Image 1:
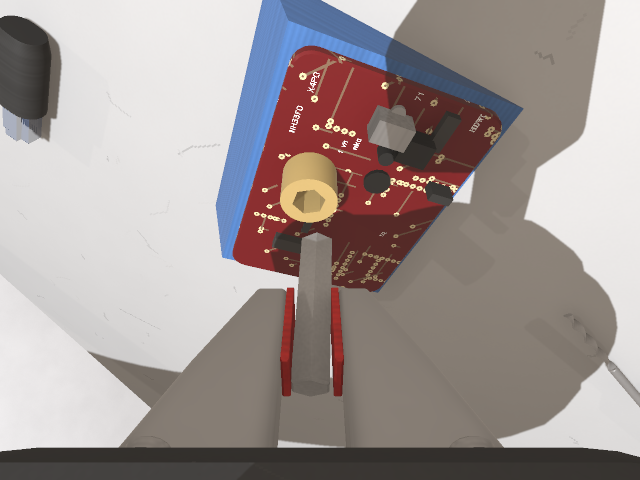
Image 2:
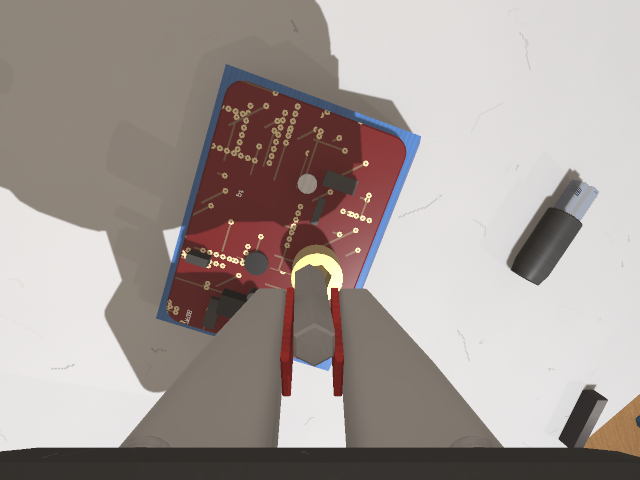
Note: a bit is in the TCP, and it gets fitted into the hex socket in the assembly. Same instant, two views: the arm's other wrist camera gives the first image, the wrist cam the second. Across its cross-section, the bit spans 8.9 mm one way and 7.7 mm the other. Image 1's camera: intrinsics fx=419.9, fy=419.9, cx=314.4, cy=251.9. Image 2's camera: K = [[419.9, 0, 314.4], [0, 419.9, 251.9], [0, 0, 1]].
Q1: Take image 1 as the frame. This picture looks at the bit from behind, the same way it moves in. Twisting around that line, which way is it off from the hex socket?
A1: Counterclockwise.
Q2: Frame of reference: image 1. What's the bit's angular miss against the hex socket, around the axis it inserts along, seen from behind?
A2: 19 degrees counterclockwise
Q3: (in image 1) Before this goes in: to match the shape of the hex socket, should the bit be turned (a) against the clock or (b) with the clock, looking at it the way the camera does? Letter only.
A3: b
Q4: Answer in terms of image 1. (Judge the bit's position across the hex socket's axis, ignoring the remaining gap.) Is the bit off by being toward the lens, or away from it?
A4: Away from the lens, 3.7 mm.
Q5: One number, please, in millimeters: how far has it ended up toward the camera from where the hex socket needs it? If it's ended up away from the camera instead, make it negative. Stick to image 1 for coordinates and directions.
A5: -3.7 mm
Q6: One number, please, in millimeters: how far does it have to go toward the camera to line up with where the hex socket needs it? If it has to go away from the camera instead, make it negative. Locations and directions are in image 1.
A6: +3.7 mm
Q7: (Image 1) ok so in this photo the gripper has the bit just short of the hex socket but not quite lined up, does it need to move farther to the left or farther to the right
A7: farther to the left
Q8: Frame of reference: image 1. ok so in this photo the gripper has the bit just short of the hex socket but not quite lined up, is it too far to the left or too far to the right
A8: too far to the right
